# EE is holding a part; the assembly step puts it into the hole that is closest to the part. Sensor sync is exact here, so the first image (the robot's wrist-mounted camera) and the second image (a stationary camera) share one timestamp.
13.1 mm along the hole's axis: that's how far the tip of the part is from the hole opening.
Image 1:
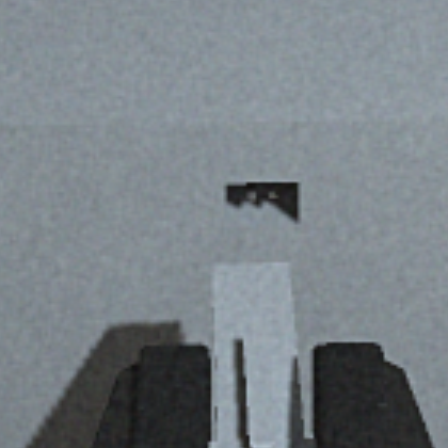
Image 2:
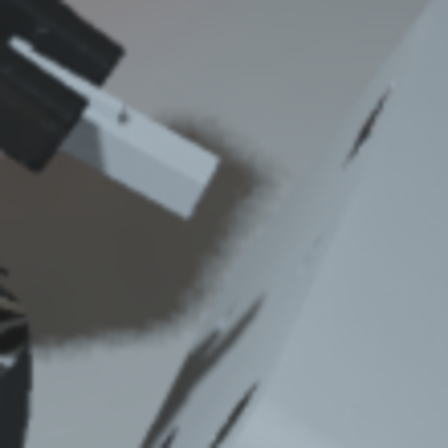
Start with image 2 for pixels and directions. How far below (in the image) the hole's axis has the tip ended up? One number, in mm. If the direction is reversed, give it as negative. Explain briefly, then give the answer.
Tip at [204, 189], hole at [305, 262]
Gap along the axis ≈ 13.1 mm
Pushed straight in, it lands at [307, 257]
Its miss has a component of 5.1 px toward the top of the picture
Scale that way ≈ 9.34 px/mm
Offset = 5.1 / 9.34 = 0.5 mm
So: -0.5

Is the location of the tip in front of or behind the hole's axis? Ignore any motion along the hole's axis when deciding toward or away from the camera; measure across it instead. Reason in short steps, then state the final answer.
Image 2: tip at [204, 189], hole at [305, 262]
Image 1: tip at [250, 281], hole at [262, 204]
Let g be the gap along the axis, d the offset away from image 2's camera, and s the offset downward in image 2
s ≈ -0.6 mm
In image 2 it looks 13.2 mm out along the axis: 1.0 g + 0.09 d = 13.2
In image 1 it looks -1.3 mm across the axis (right is positive): -0.89 d + 0.46 s = -1.3
Solving: g = 13.1 mm, d = 1.2 mm
So: Behind

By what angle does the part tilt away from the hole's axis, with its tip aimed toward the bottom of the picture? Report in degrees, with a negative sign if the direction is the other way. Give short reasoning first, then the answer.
Tip at [204, 189]
10 mm back along its center line: [122, 142]
If it were straight, that would be at [126, 136]
The difference has a component of 7.4 px toward the bottom of the picture
At about 9.44 px/mm, that's 7.4 / 9.44 = 0.8 mm
Its tail end leans asin(0.8 / 10) = 5° that way, so its tip points toward the top of the picture
So: -5
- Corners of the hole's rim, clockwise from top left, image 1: [225, 183], [299, 182], [299, 224], [225, 225]
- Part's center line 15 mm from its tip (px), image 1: [257, 393]
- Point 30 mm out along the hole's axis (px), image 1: [267, 396]
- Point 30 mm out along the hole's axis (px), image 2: [68, 104]
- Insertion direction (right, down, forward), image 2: [0.81, 0.56, 0.18]
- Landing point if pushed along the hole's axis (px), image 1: [249, 204]
